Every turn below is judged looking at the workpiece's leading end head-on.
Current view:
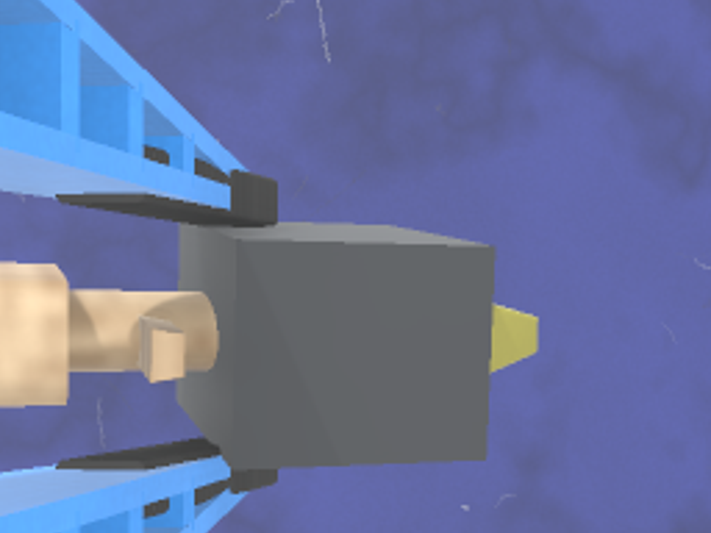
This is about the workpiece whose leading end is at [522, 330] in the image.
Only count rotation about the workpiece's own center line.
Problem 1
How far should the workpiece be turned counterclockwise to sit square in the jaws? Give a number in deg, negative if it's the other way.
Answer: -7
